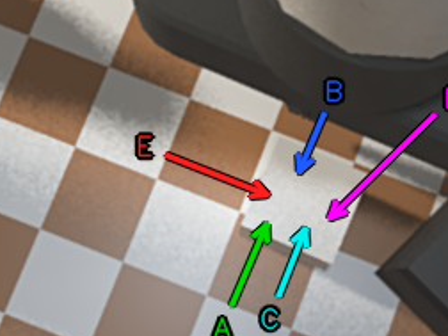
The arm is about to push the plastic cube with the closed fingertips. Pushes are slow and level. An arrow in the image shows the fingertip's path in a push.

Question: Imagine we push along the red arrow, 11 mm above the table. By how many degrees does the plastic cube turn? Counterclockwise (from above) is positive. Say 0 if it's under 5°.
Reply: 0
